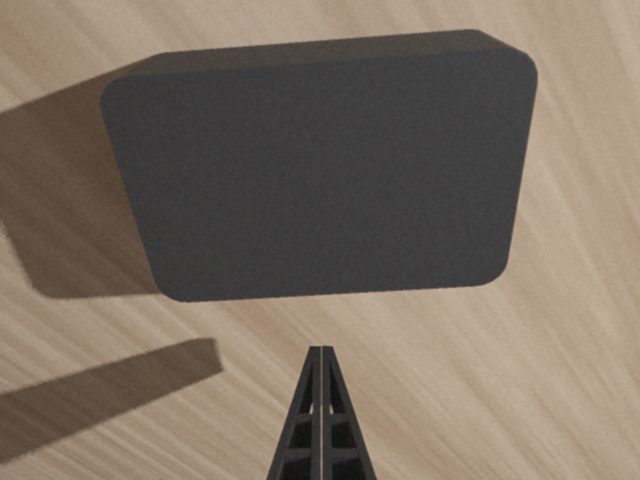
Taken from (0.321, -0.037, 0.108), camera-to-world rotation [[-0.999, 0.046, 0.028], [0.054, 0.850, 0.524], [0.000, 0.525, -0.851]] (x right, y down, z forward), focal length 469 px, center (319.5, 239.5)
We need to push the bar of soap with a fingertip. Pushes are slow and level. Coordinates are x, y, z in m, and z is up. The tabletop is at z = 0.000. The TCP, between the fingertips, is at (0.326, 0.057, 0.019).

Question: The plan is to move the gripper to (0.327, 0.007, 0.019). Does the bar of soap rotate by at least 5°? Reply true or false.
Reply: true

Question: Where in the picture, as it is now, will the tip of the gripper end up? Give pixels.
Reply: (301, 196)

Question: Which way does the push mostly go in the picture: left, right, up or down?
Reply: up
